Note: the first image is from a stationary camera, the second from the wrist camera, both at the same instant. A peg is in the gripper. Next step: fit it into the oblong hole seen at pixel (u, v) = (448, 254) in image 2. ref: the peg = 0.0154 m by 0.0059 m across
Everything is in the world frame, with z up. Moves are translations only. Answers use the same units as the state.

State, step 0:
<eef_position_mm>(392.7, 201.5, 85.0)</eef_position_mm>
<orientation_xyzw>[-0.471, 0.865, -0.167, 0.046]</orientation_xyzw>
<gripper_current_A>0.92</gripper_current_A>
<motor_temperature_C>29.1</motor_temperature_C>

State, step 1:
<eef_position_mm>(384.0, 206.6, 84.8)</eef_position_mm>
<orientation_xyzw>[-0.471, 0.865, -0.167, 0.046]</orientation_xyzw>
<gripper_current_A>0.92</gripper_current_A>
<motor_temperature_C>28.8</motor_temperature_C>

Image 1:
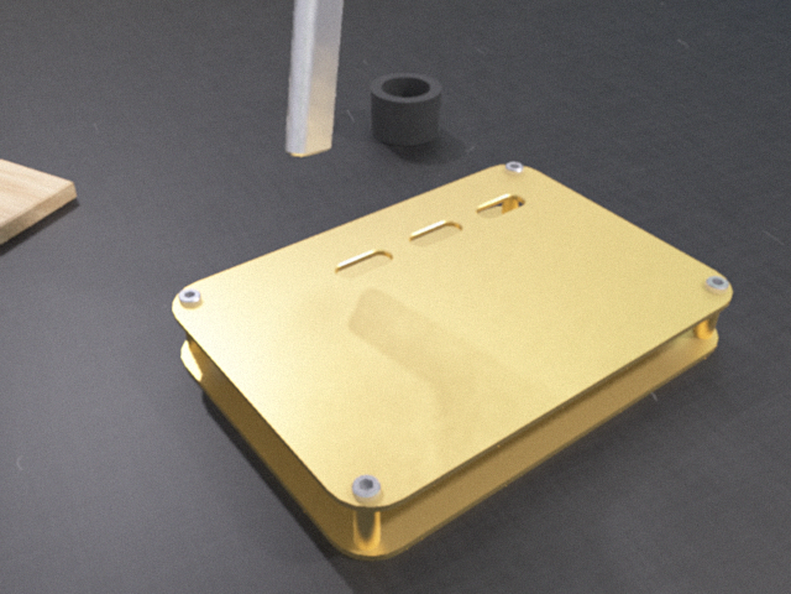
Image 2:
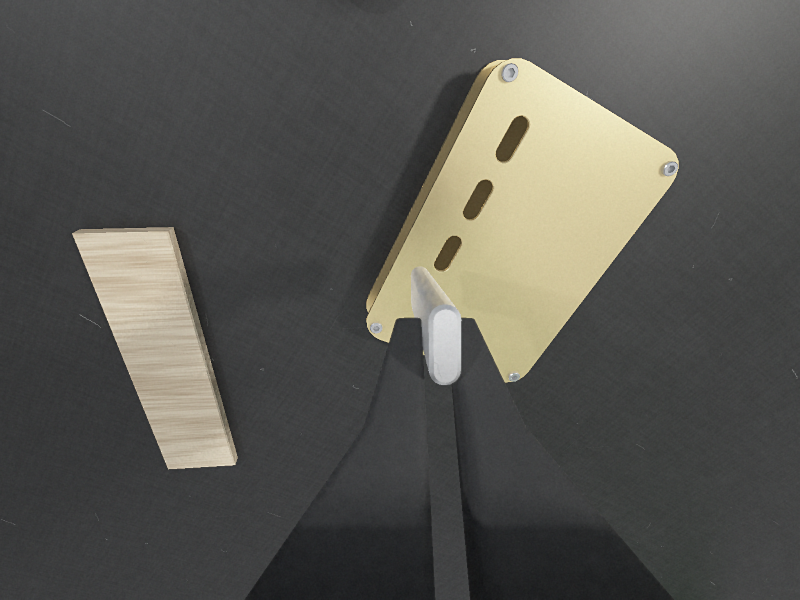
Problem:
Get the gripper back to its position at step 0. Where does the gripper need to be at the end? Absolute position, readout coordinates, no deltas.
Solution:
(392.7, 201.5, 85.0)
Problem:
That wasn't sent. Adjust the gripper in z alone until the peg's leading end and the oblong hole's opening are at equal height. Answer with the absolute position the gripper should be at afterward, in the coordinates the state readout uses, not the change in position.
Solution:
(384.0, 206.6, 57.0)
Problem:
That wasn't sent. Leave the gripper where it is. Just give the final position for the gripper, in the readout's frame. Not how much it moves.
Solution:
(384.0, 206.6, 84.8)
